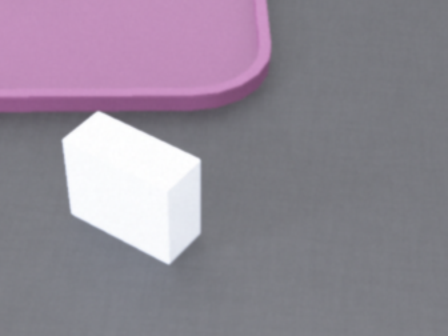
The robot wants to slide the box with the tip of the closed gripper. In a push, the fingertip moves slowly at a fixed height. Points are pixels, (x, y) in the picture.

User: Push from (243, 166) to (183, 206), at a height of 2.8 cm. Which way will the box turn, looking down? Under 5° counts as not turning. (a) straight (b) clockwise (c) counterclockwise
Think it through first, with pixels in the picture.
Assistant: In the picture, it goes mostly left.
The center of mass is at (133, 187).
The push's line passes below the center of mass.
Pushing left, below the center of mass, turns it clockwise.
Answer: b
